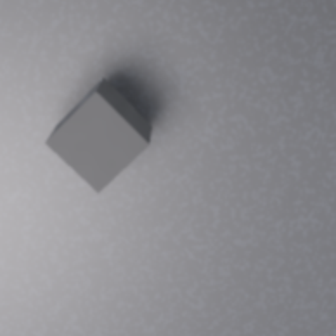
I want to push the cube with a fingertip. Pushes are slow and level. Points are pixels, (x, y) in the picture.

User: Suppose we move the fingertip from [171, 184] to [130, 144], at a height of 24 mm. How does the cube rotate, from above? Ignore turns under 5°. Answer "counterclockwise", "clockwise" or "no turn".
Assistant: counterclockwise
